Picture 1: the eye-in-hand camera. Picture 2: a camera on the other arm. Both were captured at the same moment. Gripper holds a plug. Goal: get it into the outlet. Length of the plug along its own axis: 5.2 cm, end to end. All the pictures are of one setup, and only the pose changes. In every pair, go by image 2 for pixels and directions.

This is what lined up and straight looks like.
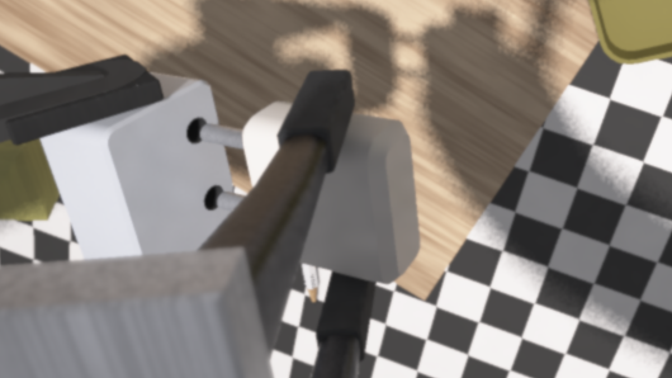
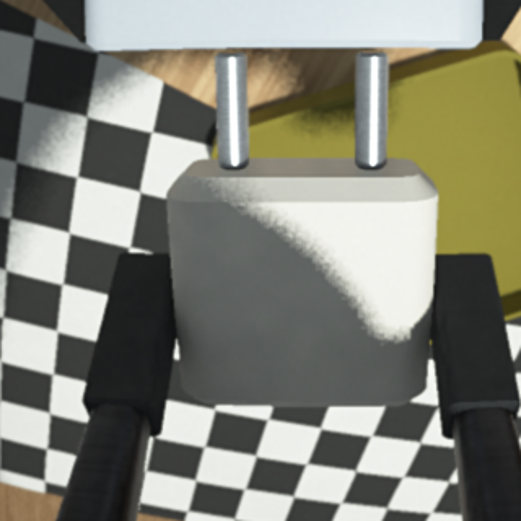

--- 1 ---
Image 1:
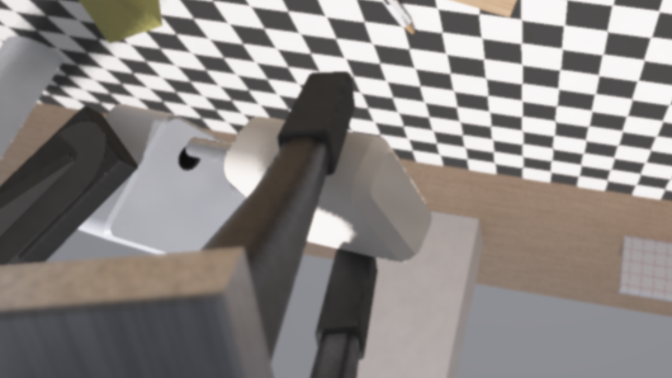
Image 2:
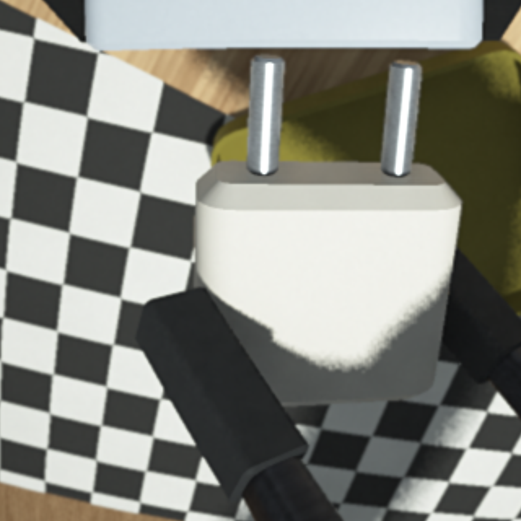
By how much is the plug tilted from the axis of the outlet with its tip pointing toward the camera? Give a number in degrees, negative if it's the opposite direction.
3
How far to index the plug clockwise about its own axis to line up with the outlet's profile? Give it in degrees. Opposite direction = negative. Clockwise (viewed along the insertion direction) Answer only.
-11
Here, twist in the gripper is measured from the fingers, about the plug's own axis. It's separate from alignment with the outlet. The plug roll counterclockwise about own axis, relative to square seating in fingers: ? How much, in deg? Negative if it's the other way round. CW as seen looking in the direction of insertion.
29
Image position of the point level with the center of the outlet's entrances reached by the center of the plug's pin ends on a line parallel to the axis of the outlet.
(338, 32)
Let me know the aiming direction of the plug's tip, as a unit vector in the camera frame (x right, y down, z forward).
[0.07, -0.95, -0.30]
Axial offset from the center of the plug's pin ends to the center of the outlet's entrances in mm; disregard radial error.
4 mm

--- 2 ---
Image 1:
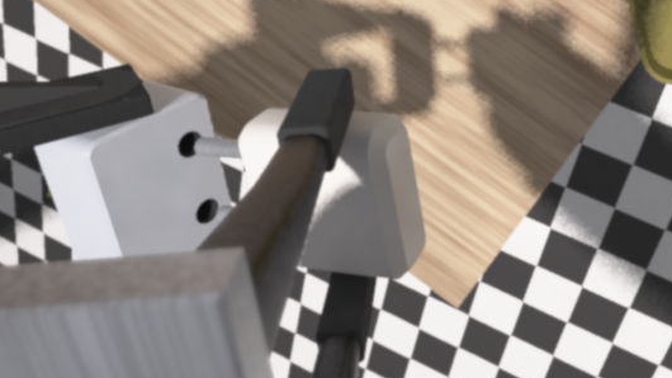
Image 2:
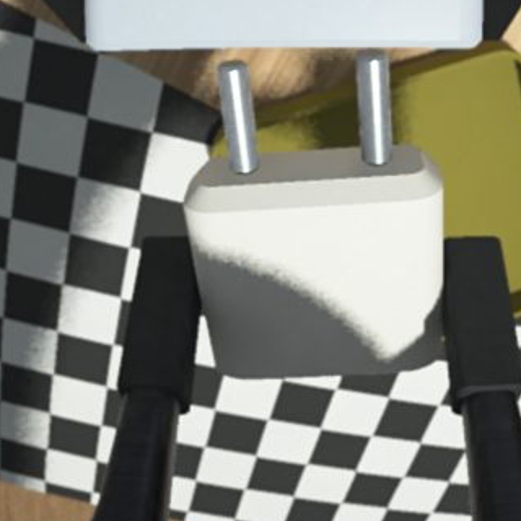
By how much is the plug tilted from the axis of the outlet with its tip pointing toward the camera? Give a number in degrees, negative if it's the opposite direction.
11
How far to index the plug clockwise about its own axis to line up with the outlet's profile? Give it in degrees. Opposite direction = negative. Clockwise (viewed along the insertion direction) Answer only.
1
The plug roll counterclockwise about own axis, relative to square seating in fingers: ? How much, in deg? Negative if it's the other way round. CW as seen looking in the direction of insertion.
0
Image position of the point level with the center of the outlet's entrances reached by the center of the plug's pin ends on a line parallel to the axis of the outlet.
(301, 31)
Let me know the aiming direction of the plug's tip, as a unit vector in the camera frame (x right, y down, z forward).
[-0.07, -0.90, -0.43]
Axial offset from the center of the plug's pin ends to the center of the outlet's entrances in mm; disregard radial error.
4 mm

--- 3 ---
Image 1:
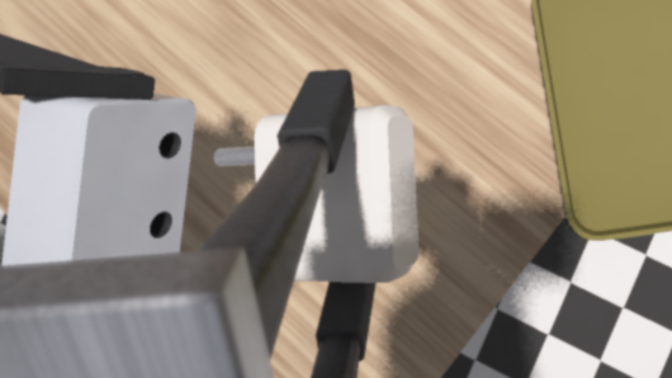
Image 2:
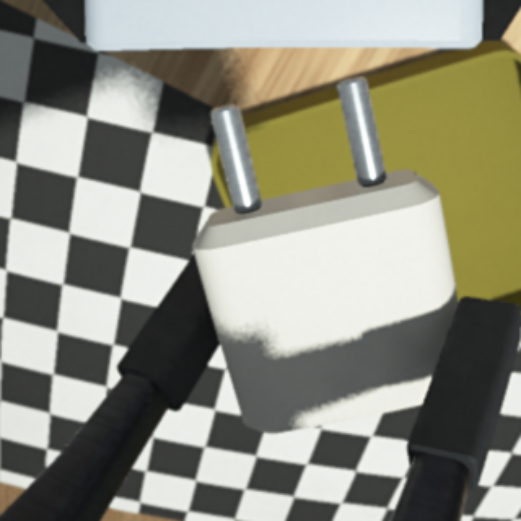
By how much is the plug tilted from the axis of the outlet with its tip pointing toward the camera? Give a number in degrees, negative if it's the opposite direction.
-4
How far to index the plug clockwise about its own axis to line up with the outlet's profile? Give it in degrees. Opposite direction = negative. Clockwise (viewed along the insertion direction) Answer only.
-2
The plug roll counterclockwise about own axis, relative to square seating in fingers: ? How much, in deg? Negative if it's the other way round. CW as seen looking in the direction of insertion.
-27
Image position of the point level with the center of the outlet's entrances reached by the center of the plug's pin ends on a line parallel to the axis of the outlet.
(286, 28)
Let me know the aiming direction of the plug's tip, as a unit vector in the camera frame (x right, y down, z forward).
[-0.21, -0.96, -0.20]
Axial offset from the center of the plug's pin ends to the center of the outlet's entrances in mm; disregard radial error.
9 mm
